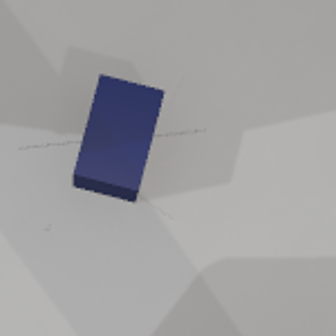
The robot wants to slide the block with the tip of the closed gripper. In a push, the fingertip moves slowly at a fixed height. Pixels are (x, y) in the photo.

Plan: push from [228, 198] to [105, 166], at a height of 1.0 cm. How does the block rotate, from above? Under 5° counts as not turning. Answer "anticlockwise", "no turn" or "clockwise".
clockwise
